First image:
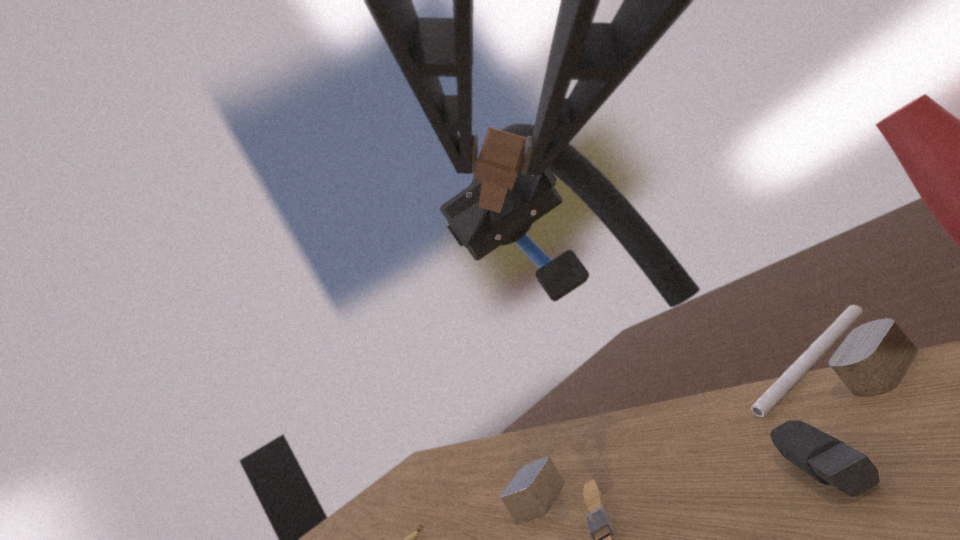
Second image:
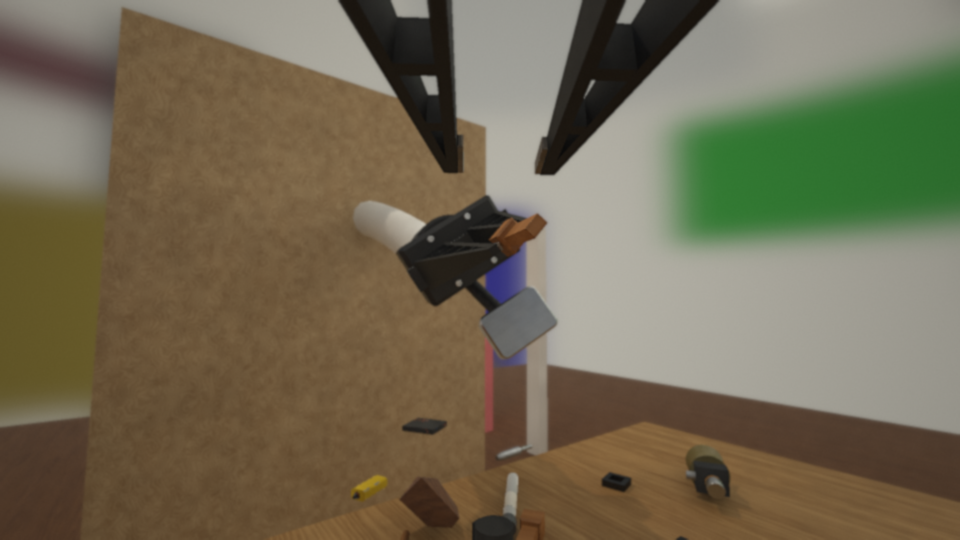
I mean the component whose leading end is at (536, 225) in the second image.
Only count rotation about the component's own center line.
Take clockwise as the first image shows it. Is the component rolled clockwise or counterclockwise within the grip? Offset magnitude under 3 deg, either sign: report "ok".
Clockwise
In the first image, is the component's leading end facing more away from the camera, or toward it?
Away
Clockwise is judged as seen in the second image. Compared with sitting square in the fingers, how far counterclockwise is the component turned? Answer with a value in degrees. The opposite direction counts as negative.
+16.3
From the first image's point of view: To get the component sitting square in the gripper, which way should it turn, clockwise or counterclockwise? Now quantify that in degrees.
Counterclockwise, 16.3 deg
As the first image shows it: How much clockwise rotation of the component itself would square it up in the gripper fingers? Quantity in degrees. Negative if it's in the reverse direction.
-16.3
